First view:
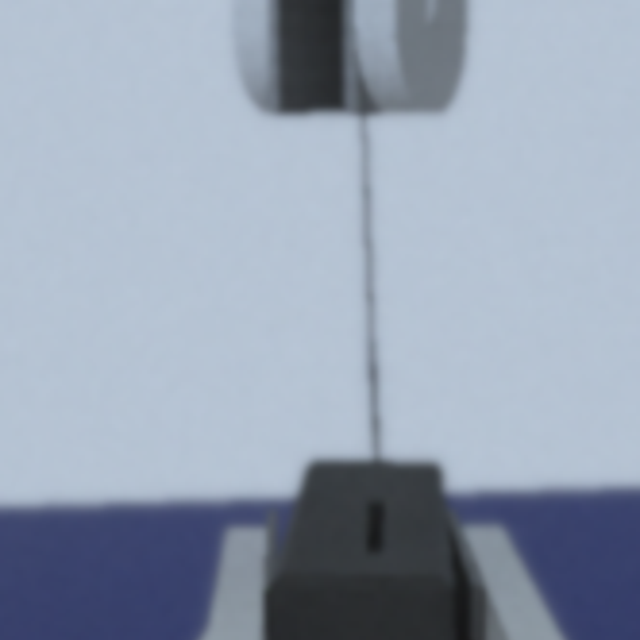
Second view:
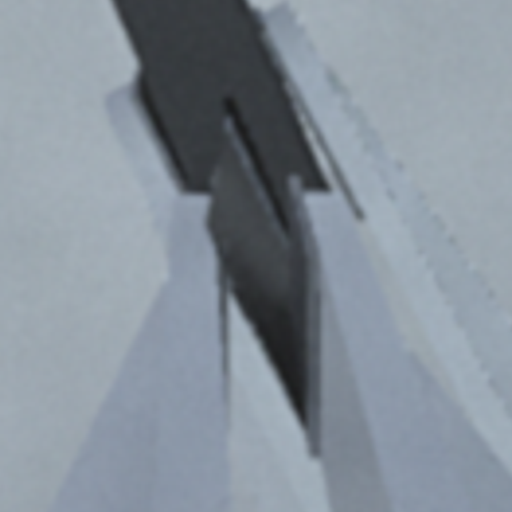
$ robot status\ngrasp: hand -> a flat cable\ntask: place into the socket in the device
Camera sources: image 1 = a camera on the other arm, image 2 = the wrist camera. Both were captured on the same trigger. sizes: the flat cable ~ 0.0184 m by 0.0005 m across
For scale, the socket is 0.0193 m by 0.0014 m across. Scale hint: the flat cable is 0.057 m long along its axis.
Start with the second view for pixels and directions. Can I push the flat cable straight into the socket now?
No. Tilt the flat cable's back end 3 degrees right and 3 degrees down in the image, pivoting on its tip. Turn it 2 degrees clockwise, as seen from its back end. Then push it straight in.

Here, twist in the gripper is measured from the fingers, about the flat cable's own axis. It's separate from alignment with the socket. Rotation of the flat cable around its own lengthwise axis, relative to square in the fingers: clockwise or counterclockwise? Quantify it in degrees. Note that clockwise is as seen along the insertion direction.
26 degrees counterclockwise

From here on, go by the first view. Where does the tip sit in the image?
(375, 448)

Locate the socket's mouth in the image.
(376, 524)

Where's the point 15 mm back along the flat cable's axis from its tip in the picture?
(369, 281)

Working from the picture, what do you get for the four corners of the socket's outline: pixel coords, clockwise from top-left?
(370, 499), (385, 499), (381, 552), (365, 552)

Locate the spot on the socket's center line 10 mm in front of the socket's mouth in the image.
(374, 412)

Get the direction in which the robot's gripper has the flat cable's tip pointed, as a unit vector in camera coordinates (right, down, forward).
[0.03, 0.99, -0.10]

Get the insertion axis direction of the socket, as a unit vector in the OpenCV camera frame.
[0.01, 1.00, -0.03]

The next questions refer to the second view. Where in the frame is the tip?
(262, 186)

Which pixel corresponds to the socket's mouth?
(260, 172)

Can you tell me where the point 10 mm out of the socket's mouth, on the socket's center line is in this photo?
(263, 194)

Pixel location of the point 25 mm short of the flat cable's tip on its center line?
(259, 236)

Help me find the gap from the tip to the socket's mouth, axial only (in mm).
6.8

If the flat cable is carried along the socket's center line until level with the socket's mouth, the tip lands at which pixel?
(260, 171)

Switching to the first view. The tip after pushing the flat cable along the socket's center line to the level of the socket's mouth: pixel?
(376, 524)

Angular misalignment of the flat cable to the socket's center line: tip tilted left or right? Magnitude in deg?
2 degrees right

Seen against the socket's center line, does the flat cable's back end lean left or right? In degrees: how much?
2 degrees left
